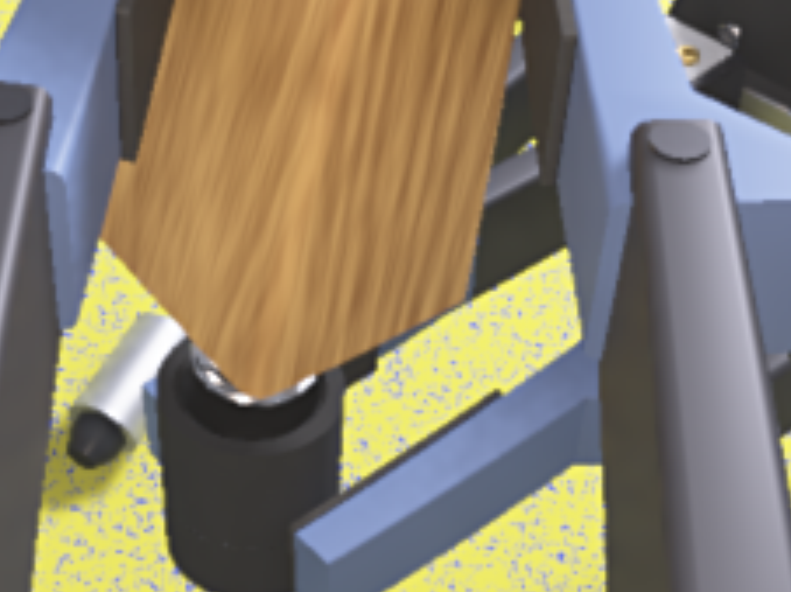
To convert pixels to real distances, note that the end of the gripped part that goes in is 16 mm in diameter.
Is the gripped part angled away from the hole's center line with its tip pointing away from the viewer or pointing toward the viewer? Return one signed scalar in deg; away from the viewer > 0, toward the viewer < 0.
1
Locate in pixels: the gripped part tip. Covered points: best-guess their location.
(251, 362)
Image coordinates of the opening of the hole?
(250, 385)
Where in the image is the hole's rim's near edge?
(250, 436)
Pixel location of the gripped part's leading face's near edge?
(251, 404)
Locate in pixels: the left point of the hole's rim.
(180, 383)
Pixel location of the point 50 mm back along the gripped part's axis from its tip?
(325, 57)
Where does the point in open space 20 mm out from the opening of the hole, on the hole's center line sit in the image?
(250, 275)
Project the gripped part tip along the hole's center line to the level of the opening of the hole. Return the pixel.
(251, 375)
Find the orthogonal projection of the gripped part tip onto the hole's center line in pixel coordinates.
(250, 372)
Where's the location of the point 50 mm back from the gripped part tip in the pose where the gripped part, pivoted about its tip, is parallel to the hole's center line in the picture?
(253, 46)
